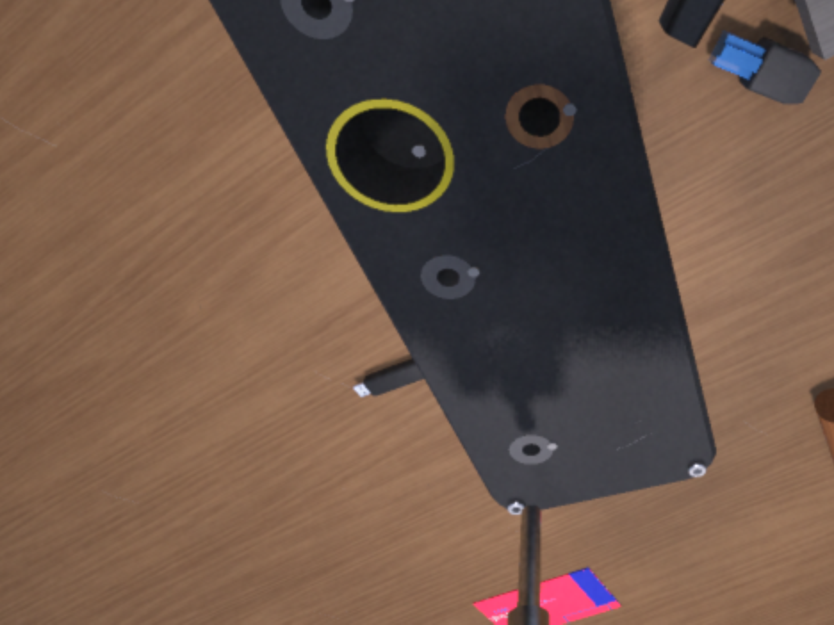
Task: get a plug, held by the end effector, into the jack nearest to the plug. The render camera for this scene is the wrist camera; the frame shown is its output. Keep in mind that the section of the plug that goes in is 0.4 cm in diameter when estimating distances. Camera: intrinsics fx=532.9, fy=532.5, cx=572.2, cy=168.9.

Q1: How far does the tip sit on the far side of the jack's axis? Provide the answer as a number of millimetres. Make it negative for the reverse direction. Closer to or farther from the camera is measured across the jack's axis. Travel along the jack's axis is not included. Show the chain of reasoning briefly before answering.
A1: Tip at (531, 508), jack at (531, 449)
Gap along the axis ≈ 13.2 mm
Pushed straight in, it lands at (533, 448)
Its miss has a component of 1.3 px toward the camera
Scale that way ≈ 2.97 px/mm
Offset = 1.3 / 2.97 = 0.4 mm
Answer: -0.4
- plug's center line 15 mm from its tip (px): (528, 595)
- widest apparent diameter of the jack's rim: 19 px
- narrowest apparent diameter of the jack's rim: 12 px
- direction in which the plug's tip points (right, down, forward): [-0.04, -0.45, 0.89]
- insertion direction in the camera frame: [-0.04, -0.45, 0.89]
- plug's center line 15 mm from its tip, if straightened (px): (528, 595)
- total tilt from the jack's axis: 0°
